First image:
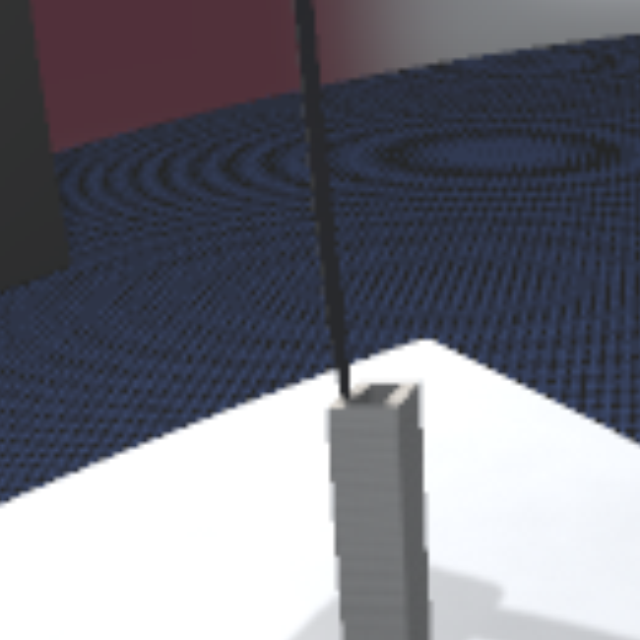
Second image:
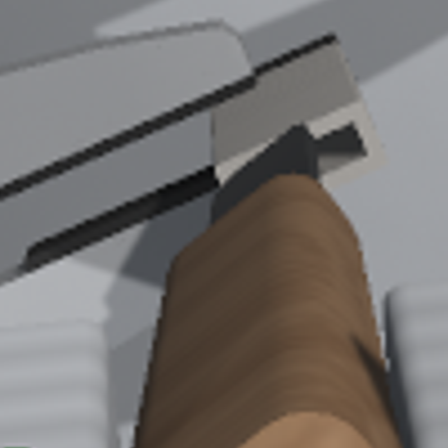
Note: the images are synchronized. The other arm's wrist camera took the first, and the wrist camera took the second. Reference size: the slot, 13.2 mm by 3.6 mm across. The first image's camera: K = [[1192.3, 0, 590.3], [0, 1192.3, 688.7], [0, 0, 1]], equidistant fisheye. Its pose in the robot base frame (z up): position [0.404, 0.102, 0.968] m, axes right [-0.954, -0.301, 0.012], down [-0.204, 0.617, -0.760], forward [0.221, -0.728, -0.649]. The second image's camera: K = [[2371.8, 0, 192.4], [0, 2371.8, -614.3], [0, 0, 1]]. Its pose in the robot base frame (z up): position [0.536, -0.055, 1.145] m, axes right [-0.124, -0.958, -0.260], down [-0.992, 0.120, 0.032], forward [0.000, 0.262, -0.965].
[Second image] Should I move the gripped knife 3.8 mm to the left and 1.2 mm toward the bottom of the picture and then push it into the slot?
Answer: Not yet. That move goes the wrong way. Tilt the gripped knife's back end 2 degrees to the right and 4 degrees toward the bottom of the picture, pivoting on its tip. Roll it 14 degrees clockwise, as seen from its back end. Move the gripped knife 3.8 mm to the right and 1.2 mm toward the bottom of the picture. Then guide it straight in.
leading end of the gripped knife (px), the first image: (344, 394)
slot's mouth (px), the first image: (376, 393)
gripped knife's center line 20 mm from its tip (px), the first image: (321, 194)
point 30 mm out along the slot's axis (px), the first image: (367, 96)
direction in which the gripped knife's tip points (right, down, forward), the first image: [0.08, 0.91, 0.40]
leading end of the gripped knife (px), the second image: (263, 154)
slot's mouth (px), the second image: (301, 165)
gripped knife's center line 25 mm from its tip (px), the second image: (263, 196)
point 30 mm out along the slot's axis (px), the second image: (320, 241)
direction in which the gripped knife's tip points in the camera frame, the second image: [0.03, 0.17, 0.99]
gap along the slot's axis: 0.4 mm
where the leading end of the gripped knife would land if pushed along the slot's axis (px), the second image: (263, 153)
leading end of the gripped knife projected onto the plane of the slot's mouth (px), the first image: (345, 398)
